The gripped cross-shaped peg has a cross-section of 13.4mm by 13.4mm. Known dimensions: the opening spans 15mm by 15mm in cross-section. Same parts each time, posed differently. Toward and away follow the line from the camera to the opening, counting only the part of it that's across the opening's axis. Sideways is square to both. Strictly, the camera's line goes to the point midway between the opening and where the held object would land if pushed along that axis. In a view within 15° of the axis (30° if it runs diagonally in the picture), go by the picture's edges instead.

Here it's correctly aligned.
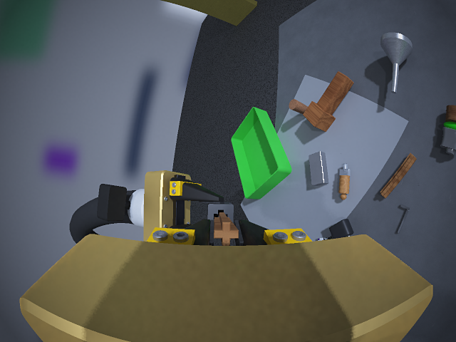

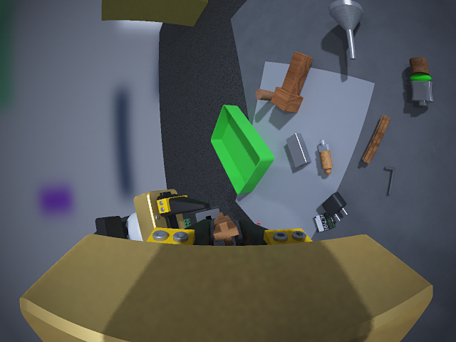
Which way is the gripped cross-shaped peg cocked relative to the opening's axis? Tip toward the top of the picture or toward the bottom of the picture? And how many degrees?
0°
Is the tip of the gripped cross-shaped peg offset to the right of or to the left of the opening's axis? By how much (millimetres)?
12.0 mm right
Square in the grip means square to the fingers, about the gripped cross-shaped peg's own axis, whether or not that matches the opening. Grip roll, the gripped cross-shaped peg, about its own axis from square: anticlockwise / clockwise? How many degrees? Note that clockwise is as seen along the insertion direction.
18° anticlockwise
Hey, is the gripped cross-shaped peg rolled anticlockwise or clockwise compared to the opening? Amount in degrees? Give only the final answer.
3° anticlockwise
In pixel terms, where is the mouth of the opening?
(209, 222)
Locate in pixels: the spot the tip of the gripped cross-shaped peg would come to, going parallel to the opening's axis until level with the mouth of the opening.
(220, 215)
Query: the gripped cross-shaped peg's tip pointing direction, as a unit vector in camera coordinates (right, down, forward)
[-0.07, 0.14, 0.99]

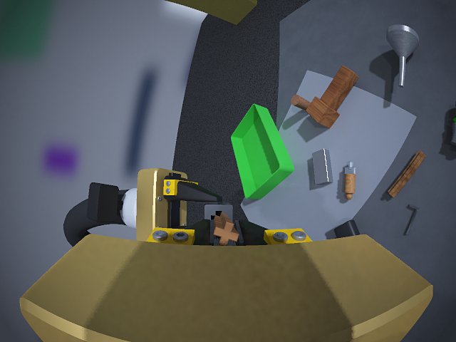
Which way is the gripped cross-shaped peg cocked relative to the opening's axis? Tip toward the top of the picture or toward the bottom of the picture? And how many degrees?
0°
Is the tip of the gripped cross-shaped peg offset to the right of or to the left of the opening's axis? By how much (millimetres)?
2.6 mm right
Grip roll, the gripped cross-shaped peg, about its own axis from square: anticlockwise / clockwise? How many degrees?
17° clockwise
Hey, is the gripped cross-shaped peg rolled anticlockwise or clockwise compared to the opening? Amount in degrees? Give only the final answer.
17° clockwise
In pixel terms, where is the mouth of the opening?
(218, 218)
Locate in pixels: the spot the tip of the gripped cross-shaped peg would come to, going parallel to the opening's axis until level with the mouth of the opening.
(221, 218)
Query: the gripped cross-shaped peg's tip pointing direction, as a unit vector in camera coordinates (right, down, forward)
[-0.07, 0.14, 0.99]

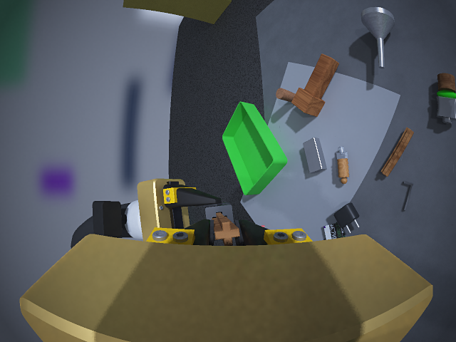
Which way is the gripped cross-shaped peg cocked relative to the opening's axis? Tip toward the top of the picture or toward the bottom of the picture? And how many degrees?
0°
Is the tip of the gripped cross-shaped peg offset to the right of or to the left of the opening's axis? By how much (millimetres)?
1.2 mm left
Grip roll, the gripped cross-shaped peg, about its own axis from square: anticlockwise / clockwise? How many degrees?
8° anticlockwise
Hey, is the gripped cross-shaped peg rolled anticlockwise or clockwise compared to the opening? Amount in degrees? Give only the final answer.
1° anticlockwise
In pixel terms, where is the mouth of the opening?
(219, 219)
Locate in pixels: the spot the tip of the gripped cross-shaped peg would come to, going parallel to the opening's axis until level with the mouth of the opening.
(218, 217)
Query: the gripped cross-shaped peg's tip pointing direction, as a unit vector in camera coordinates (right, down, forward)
[-0.10, 0.14, 0.98]

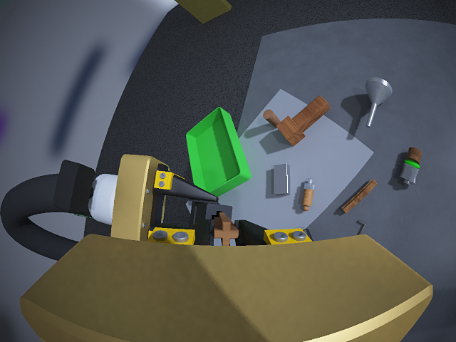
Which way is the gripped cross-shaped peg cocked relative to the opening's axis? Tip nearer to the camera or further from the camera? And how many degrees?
23° further
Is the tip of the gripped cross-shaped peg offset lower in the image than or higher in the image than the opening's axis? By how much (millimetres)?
0.0 mm
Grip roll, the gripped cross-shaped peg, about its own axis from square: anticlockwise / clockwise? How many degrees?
0°
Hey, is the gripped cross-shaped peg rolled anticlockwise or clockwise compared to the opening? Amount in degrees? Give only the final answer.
6° anticlockwise
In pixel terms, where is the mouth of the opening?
(218, 218)
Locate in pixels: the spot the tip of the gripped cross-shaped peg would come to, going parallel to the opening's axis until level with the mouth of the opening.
(218, 218)
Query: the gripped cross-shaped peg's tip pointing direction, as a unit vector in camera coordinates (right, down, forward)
[-0.07, 0.14, 0.99]

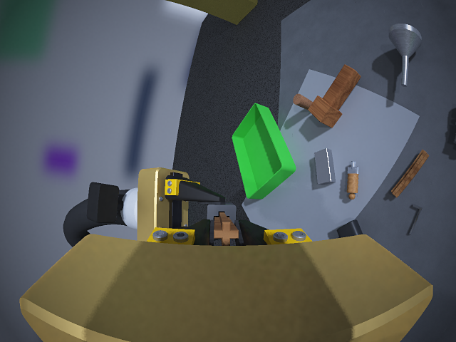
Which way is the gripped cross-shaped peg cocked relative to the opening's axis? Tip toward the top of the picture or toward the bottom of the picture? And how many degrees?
0°
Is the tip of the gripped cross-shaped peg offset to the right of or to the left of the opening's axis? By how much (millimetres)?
0.0 mm
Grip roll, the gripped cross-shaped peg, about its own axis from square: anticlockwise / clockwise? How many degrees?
0°
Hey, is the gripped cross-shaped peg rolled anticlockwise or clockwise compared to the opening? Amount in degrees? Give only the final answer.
0°
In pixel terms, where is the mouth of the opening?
(221, 219)
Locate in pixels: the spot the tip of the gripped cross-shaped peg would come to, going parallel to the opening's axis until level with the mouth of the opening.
(221, 219)
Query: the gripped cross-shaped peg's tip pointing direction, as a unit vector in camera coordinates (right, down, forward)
[-0.06, 0.14, 0.99]
